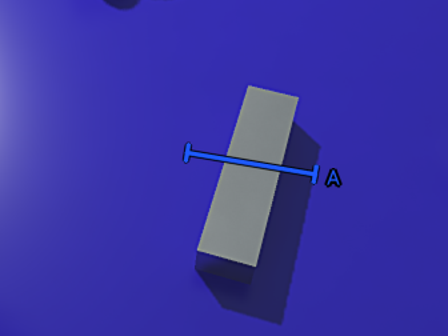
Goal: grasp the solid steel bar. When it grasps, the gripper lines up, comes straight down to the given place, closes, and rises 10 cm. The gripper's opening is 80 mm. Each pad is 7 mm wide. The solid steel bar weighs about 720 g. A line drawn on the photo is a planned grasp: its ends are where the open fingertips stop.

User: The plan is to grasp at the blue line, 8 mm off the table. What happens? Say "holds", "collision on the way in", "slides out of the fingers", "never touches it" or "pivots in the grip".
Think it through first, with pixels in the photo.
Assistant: Open fingertips: (187, 152) and (315, 174)
Way in: clear.
The fingers overlap it by 14 mm from their tips.
Width at the pads: 32 mm
Once gripped, the pads press on it about 5° from head-on.
Weight: about 720 g
Center of mass: (249, 178), 14 mm horizontally from the middle of where it's gripped
The pads can hold that.
Answer: holds
